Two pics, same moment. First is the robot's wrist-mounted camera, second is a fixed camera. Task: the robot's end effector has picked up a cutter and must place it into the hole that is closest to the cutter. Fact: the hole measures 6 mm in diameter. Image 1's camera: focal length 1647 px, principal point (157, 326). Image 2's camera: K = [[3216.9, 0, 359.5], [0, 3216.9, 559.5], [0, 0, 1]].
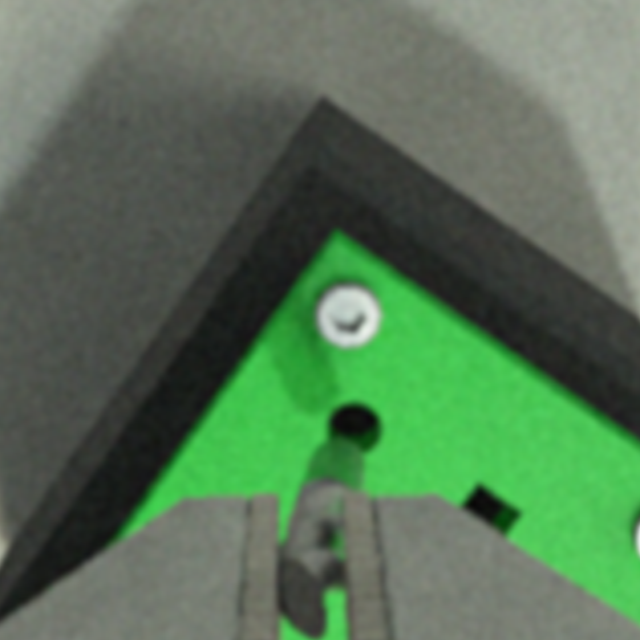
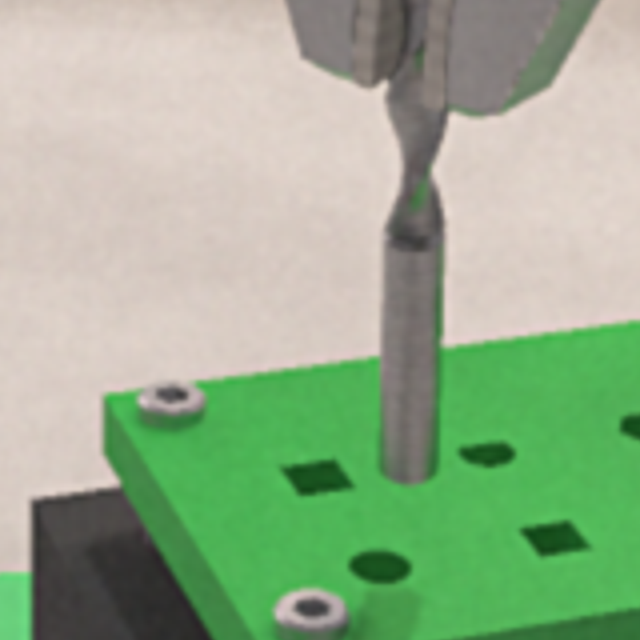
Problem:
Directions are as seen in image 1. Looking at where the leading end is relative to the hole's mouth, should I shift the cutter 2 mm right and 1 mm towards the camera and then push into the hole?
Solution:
Not yet. Tilt the cutter's rear end 2 degrees right and 8 degrees away from the camera, pivoting on its leading end. Then make that move, and push it straight in.

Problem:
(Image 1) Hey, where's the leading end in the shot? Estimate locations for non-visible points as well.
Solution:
(337, 465)

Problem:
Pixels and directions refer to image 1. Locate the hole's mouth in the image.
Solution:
(354, 429)

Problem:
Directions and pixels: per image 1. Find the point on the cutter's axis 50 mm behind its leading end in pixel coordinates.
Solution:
(312, 568)

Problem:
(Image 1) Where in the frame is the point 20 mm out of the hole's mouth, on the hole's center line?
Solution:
(358, 485)

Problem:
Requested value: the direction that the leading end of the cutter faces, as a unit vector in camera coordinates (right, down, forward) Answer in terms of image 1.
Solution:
[0.14, -0.06, 0.99]

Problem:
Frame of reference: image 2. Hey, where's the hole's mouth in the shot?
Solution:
(380, 566)

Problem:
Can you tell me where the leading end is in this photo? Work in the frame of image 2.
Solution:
(408, 470)

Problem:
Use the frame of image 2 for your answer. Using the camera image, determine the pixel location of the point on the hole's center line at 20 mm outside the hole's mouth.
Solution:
(392, 380)

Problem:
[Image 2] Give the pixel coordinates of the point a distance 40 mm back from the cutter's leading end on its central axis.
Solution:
(417, 99)

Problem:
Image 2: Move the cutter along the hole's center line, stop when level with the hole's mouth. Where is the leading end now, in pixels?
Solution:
(401, 569)

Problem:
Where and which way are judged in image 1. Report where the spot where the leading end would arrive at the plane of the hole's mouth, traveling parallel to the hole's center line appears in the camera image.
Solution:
(336, 436)

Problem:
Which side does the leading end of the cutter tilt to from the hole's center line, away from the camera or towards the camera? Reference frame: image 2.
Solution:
away

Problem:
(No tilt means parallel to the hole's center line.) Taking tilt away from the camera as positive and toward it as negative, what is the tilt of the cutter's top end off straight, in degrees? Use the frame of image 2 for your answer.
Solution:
-8°
